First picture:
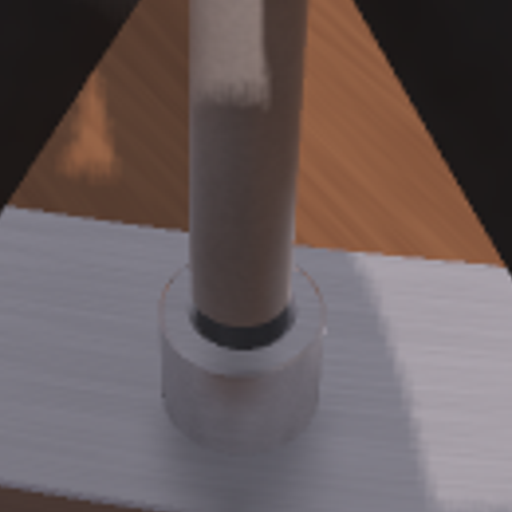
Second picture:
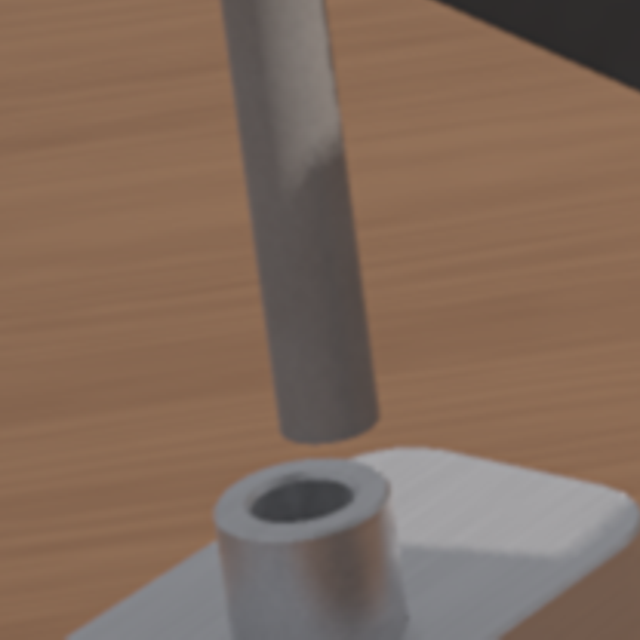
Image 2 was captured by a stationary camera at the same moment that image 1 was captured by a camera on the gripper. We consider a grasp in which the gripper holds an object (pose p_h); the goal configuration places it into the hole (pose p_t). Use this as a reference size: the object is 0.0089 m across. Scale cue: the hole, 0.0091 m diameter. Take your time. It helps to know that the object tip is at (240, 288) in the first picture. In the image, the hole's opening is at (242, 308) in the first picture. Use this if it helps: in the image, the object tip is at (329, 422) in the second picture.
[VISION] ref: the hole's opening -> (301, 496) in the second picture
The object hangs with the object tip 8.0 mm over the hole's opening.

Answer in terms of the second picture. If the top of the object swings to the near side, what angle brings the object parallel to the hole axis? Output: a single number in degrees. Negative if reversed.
0
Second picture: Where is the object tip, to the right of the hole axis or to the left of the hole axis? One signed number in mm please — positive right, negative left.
3.3
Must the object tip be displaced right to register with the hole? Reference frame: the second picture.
No
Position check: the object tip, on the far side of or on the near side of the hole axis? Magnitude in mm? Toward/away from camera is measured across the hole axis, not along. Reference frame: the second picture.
2.6 mm to the near side
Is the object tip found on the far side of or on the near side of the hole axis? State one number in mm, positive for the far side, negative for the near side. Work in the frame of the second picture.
-2.6
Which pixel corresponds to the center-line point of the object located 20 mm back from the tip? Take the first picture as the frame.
(244, 126)
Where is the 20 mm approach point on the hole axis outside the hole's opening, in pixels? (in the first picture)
(245, 160)
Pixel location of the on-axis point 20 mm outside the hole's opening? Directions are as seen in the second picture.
(273, 292)
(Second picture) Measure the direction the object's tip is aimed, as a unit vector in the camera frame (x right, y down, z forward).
[0.07, 0.95, 0.30]
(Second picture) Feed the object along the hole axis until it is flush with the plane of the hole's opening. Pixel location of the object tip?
(340, 503)
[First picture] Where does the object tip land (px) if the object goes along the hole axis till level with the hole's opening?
(239, 343)
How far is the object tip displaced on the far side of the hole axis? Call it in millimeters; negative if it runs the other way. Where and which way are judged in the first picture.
-4.2
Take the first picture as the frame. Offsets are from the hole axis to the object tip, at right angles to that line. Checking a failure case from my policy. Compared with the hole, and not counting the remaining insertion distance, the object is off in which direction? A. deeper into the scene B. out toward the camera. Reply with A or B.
B
